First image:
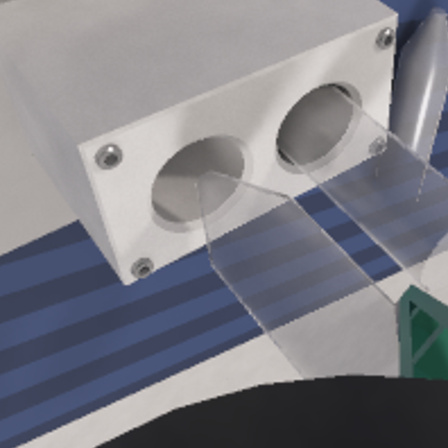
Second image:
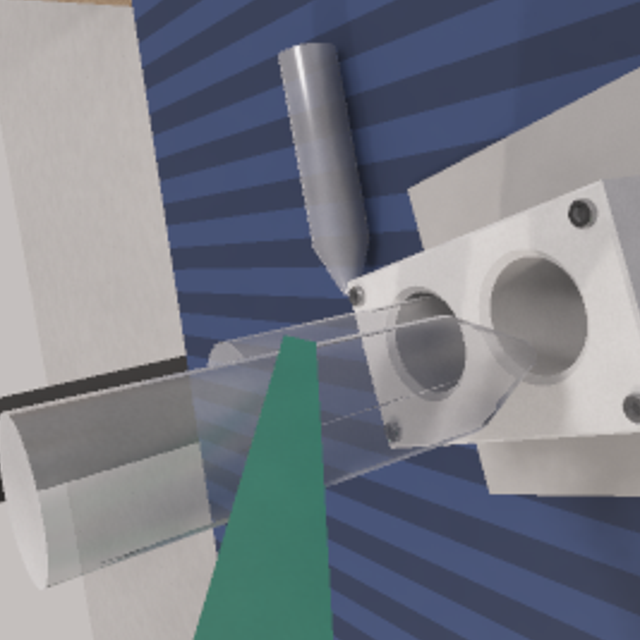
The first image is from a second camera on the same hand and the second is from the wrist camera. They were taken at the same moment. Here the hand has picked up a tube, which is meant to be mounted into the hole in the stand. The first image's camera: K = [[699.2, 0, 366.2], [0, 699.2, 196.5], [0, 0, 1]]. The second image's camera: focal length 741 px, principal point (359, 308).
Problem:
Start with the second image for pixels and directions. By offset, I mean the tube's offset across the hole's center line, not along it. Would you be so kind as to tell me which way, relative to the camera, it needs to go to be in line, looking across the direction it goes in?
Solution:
Away from the camera
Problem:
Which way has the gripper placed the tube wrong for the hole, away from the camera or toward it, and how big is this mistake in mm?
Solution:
Toward the camera, 1 mm.
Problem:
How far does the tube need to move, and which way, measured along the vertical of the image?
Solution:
8 mm toward the top
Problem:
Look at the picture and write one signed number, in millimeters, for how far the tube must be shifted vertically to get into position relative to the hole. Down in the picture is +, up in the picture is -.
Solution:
-8 mm
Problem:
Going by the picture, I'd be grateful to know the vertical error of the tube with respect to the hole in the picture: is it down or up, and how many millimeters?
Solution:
Down, 8 mm
